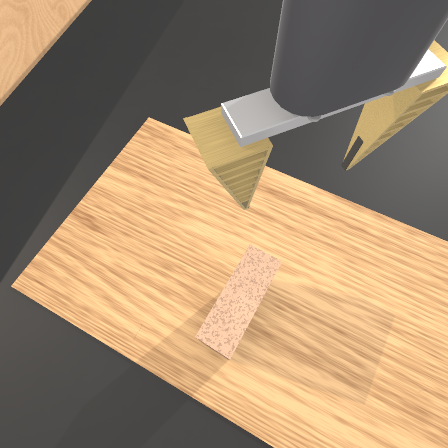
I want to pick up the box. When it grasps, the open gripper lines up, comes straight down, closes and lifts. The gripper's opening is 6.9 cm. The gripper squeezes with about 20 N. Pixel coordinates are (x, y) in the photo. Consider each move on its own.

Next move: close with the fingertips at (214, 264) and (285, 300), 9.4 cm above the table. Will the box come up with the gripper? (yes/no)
yes

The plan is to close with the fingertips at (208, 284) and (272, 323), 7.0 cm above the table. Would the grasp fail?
No

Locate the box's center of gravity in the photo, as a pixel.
(238, 306)

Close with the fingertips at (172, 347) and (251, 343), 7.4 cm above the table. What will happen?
It slips out as the fingers close.

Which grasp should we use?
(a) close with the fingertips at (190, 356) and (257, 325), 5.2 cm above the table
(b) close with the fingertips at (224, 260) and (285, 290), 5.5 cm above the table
(b)

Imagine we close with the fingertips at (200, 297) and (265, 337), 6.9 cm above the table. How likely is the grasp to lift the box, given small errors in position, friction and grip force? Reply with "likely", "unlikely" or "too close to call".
likely

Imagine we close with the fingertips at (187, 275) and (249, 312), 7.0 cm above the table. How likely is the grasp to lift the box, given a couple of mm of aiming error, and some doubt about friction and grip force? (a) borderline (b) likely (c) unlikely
c

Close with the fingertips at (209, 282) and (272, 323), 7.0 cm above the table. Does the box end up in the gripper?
Yes.

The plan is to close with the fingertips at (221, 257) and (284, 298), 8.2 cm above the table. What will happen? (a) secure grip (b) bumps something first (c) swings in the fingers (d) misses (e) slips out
a
